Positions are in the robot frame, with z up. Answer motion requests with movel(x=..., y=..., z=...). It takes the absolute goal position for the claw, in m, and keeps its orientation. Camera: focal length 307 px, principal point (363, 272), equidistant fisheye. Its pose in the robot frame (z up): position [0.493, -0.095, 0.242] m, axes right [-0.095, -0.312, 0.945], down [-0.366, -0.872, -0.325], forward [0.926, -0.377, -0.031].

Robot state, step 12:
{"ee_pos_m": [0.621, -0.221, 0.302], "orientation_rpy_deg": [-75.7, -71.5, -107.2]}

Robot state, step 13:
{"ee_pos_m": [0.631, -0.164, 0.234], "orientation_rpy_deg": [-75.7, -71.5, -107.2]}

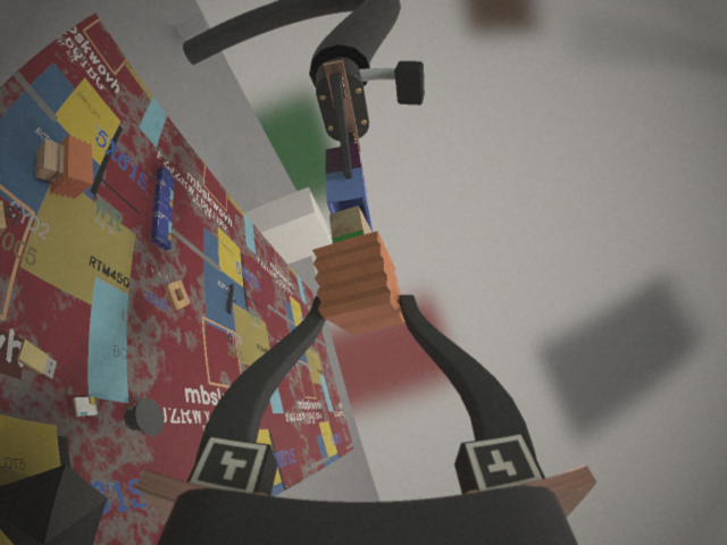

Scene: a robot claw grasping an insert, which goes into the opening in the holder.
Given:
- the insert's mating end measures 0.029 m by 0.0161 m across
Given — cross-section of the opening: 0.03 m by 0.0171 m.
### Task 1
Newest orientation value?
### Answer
[-75.7, -71.5, -107.2]
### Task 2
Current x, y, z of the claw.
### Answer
[0.631, -0.164, 0.234]
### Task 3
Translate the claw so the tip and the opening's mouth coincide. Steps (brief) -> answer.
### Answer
Now at [0.631, -0.164, 0.234]
Move by [0.014, 0.000, 0.000]
x: 0.631 + 0.014 = 0.645
y: -0.164 + 0.000 = -0.164
z: 0.234 + 0.000 = 0.234
Answer: movel(x=0.645, y=-0.164, z=0.234)
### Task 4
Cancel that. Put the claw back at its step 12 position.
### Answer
movel(x=0.621, y=-0.221, z=0.302)
